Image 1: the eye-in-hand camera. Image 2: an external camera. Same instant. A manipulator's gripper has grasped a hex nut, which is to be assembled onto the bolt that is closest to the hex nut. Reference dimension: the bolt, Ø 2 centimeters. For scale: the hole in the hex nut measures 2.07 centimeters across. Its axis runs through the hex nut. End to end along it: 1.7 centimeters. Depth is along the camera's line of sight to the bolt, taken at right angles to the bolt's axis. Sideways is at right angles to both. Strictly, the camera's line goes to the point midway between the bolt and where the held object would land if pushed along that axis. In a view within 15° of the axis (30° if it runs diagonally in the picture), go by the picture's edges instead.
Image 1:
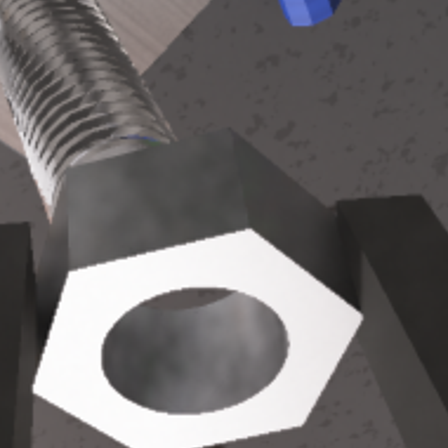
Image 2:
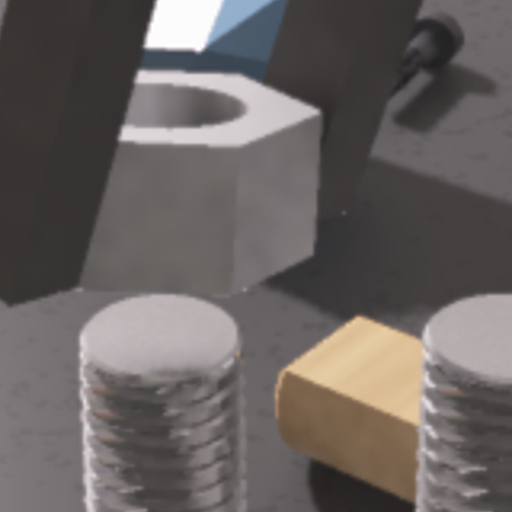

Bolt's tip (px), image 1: (125, 205)
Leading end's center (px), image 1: (180, 248)
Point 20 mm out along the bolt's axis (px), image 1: (168, 298)
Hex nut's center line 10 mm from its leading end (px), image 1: (188, 308)
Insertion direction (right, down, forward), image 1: [-0.24, -0.60, 0.77]
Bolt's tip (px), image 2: (160, 334)
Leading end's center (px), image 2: (150, 248)
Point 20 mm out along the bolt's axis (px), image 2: (156, 186)
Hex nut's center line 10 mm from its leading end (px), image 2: (153, 164)
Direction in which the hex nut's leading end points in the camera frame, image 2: [-0.02, 0.96, 0.29]
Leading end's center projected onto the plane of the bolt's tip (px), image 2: (153, 352)
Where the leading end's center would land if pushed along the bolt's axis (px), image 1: (149, 187)
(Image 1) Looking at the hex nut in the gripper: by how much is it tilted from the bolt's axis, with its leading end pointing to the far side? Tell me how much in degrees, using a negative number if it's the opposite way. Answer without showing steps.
-2
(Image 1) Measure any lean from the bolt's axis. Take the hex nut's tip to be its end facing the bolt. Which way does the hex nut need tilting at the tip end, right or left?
Left
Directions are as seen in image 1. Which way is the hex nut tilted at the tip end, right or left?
Right
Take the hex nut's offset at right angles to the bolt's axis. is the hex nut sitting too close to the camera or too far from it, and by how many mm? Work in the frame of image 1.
too close to the camera, 1 mm
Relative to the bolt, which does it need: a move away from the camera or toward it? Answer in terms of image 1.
away
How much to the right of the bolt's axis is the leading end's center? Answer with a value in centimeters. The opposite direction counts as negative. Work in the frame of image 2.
-0.1
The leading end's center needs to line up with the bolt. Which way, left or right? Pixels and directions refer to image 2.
Right
